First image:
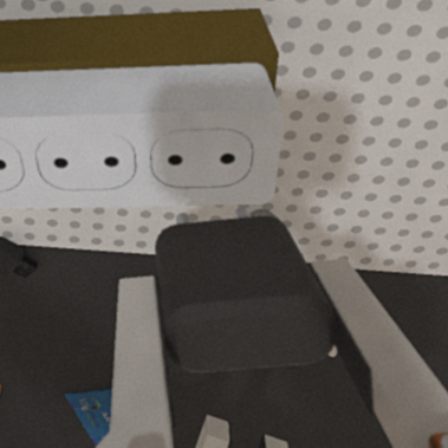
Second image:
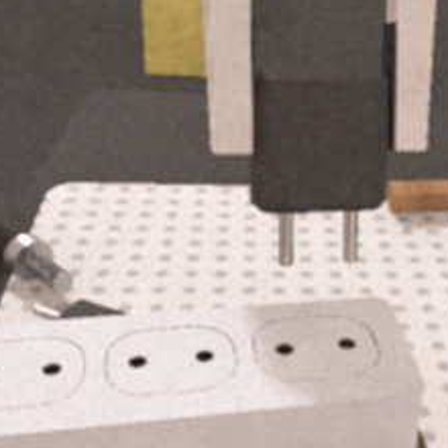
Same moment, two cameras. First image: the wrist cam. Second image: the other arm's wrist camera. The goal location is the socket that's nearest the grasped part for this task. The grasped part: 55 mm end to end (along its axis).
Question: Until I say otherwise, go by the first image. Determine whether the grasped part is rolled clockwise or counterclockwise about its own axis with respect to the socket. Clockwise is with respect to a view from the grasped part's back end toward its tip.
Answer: counterclockwise

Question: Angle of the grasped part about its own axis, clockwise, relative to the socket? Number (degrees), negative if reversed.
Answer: -4

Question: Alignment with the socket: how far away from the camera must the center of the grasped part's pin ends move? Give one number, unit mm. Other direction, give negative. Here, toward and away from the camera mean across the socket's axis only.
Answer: +3

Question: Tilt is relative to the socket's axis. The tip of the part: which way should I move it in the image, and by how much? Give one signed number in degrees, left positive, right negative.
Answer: -4°

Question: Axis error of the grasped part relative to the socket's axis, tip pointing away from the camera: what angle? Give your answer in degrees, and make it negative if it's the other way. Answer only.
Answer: +21

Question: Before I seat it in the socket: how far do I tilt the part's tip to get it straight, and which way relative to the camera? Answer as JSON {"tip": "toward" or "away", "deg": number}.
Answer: {"tip": "toward", "deg": 21}
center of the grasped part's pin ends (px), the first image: (211, 215)
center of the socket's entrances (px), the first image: (201, 159)
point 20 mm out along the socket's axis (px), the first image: (208, 203)
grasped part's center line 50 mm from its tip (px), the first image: (247, 326)
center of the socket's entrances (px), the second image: (316, 346)
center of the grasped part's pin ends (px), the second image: (318, 263)
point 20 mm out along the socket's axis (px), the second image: (319, 291)
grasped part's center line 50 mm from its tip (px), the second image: (319, 88)
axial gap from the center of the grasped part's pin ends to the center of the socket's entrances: 27 mm
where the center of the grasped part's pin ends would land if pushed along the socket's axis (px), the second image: (313, 340)
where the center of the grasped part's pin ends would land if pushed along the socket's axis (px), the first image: (201, 153)

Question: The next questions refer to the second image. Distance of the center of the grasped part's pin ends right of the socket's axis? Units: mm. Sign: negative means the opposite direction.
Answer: -1

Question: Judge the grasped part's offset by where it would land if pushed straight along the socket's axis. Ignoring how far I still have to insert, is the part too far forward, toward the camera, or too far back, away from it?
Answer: It's too far back.
